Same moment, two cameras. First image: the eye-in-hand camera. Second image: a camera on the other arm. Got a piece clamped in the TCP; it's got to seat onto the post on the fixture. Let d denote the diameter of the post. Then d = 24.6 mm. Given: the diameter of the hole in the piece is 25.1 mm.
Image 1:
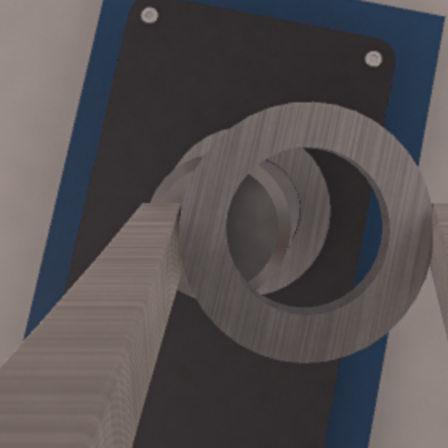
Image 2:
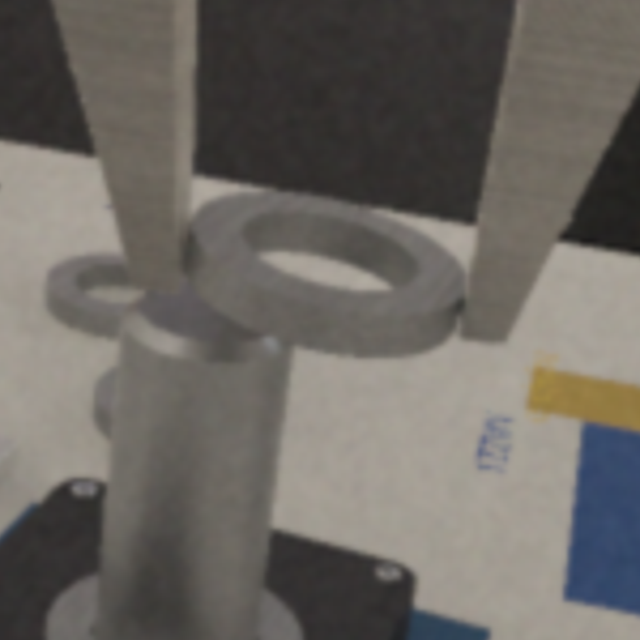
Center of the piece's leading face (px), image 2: (320, 291)
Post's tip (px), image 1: (216, 227)
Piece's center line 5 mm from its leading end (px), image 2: (328, 259)
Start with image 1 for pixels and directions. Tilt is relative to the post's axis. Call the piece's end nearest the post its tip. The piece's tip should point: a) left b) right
b
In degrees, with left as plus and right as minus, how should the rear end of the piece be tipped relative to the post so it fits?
+6°
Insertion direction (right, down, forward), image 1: [0.00, 0.13, 0.99]
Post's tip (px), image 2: (210, 310)
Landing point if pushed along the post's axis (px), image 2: (315, 326)
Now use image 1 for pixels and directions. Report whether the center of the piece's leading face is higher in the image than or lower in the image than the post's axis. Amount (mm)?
0.5 mm higher
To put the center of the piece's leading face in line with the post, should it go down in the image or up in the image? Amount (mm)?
0.5 mm down
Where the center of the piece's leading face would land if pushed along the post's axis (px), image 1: (305, 224)
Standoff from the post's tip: 5.2 mm
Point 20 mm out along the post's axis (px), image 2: (225, 176)
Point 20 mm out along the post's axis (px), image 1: (198, 238)
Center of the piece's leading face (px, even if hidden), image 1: (305, 226)
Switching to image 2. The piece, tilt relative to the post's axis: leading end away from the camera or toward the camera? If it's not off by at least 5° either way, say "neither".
neither
